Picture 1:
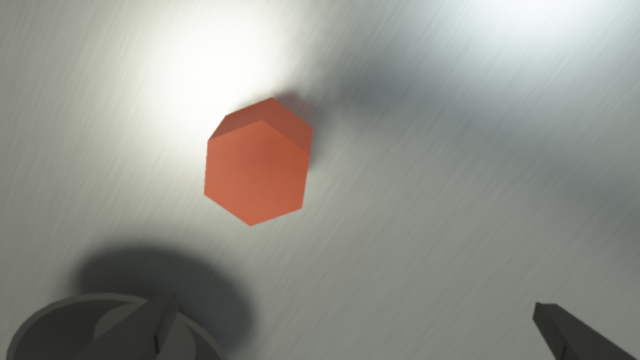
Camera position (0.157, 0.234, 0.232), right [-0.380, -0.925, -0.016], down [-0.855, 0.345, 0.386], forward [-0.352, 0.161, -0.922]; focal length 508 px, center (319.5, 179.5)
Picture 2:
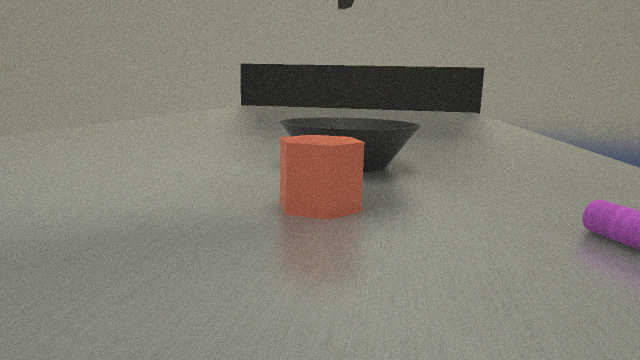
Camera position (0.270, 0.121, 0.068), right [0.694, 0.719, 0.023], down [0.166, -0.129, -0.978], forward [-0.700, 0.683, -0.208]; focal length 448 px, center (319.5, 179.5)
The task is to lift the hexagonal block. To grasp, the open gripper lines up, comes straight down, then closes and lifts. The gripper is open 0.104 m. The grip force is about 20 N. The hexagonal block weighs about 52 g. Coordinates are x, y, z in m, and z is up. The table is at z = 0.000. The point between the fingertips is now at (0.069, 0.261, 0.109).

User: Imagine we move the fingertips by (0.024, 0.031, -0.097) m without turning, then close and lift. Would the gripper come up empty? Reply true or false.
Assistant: false

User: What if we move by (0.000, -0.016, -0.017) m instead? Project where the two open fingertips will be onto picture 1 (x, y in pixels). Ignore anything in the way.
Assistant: (235, 254) and (563, 262)
